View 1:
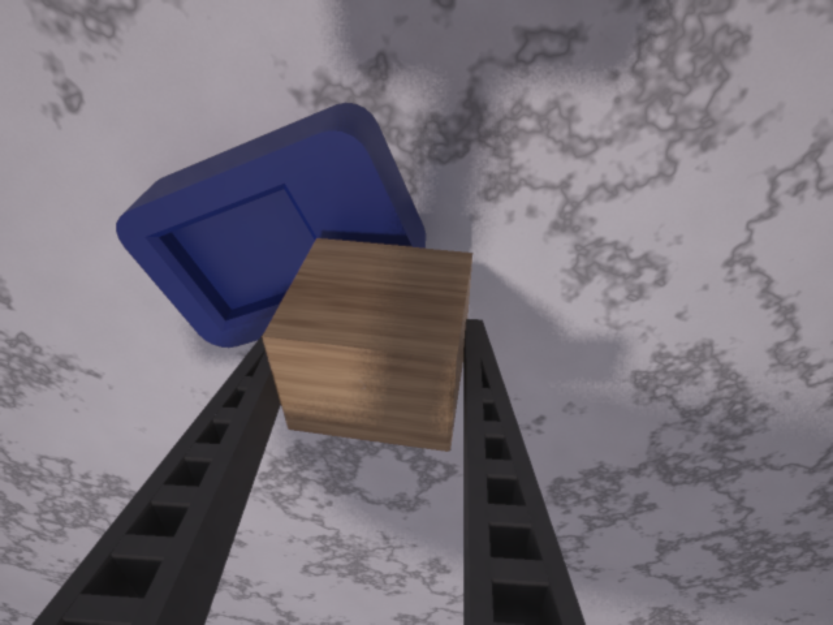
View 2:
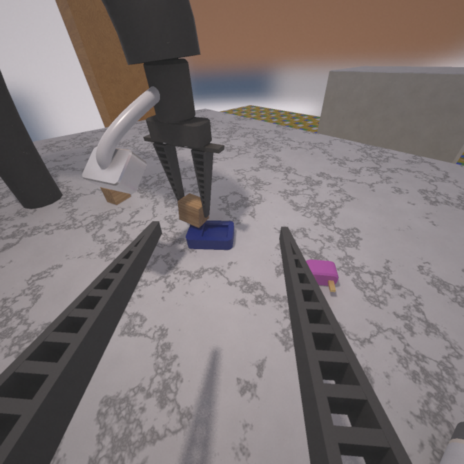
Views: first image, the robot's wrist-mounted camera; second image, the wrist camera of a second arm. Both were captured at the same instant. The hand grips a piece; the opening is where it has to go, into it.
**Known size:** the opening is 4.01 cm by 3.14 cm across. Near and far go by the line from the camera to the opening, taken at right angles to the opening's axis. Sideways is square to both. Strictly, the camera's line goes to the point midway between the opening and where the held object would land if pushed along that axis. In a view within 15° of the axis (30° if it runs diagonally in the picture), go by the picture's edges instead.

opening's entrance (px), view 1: (249, 265)
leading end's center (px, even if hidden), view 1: (396, 291)
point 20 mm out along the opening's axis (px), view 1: (225, 309)
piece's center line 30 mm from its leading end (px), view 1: (370, 374)
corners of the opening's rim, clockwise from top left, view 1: (155, 240), (282, 192), (339, 288), (223, 325)
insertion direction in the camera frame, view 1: [0.05, -0.63, 0.78]
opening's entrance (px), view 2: (215, 229)
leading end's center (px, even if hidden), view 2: (194, 219)
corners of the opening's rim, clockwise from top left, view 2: (204, 223), (228, 223), (226, 236), (201, 235)
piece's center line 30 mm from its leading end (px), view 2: (193, 204)
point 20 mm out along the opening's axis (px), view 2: (213, 219)
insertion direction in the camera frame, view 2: [0.03, 0.78, 0.63]
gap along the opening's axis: 7 mm
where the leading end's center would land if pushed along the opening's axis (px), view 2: (195, 222)
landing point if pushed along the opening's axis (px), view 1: (398, 276)

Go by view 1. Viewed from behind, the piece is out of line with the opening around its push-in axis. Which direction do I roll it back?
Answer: Counterclockwise

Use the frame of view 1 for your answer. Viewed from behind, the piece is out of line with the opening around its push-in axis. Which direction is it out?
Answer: Clockwise

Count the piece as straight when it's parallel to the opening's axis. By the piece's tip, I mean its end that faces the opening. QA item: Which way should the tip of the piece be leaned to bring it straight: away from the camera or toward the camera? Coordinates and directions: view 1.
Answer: The tip should be leaned 5° away from the camera.

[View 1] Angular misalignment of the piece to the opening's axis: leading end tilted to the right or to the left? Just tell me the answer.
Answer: right

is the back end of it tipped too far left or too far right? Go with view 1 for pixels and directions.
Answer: left

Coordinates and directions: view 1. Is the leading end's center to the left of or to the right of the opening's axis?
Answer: right
